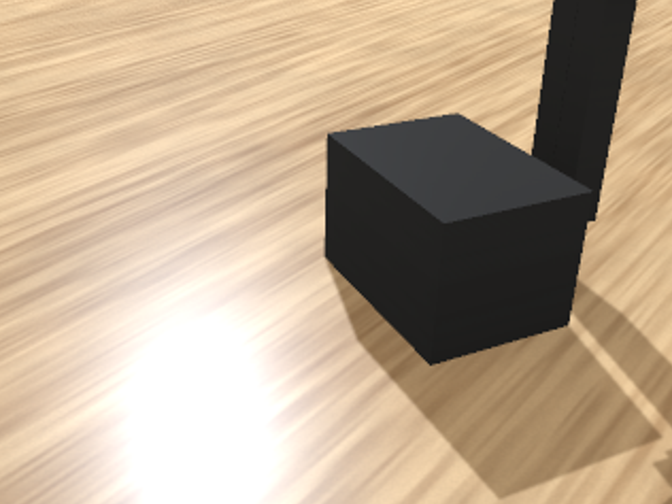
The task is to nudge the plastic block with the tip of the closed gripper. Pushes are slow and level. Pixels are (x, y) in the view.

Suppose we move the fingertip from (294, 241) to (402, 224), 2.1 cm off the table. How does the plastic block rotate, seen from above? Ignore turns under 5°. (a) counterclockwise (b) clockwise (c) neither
c
